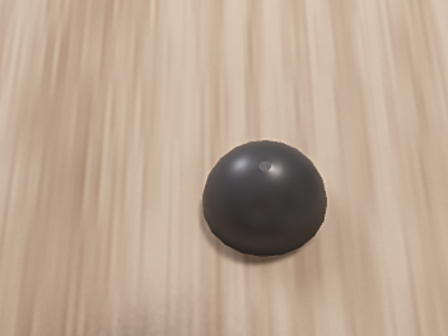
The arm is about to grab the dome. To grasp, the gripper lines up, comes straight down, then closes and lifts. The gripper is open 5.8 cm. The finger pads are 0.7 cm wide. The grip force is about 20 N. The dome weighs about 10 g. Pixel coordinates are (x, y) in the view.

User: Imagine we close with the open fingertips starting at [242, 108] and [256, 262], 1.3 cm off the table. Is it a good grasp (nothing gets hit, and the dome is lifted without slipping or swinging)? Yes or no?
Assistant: No
